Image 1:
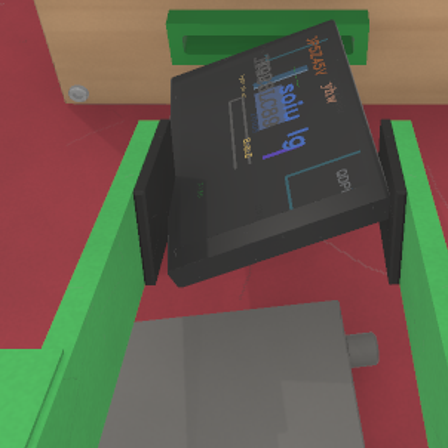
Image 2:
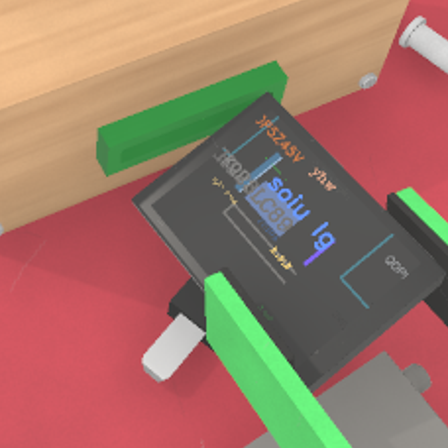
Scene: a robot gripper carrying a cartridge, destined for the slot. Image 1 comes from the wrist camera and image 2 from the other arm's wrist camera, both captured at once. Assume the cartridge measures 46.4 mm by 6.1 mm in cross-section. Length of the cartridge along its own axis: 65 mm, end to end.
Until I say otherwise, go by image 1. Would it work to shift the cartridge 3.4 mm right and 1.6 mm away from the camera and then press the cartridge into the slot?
No. Tilt the cartridge's tail end 7° left and 5° away from the camera, pivoting on its leading end. Roll it 19° clockwise, as seen from its tail end. Then make that move, and guide it straight in.
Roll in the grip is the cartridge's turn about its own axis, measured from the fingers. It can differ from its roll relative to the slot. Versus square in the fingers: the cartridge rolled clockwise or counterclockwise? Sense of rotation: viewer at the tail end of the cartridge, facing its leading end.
counterclockwise
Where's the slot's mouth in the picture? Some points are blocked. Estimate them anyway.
(268, 45)
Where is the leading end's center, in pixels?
(255, 57)
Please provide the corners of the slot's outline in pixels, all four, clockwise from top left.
(181, 35), (354, 35), (353, 54), (184, 54)
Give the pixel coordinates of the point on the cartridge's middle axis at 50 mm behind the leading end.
(274, 191)
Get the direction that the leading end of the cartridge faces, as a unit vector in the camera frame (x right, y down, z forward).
[-0.14, -0.61, 0.78]
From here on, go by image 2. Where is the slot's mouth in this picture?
(198, 126)
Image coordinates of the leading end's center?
(202, 148)
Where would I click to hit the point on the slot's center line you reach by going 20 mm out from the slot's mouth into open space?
(235, 185)
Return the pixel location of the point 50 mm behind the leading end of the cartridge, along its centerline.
(329, 291)
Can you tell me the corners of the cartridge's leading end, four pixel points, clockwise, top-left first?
(130, 199), (268, 90), (271, 100), (136, 207)
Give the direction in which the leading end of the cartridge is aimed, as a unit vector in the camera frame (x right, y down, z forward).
[-0.56, -0.61, 0.57]
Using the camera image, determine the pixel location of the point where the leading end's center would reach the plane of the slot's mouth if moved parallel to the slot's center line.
(188, 127)
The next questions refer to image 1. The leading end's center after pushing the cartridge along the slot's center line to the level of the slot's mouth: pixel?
(256, 39)
